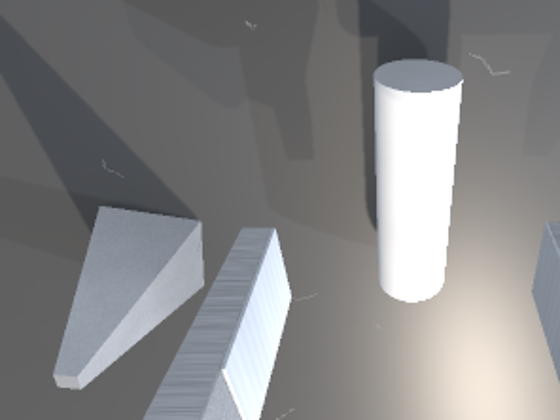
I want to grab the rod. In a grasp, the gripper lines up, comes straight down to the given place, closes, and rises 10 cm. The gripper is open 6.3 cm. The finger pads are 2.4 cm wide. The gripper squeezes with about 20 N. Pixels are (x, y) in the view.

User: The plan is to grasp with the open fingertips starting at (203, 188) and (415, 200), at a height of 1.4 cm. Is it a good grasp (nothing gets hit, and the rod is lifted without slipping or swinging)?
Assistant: No
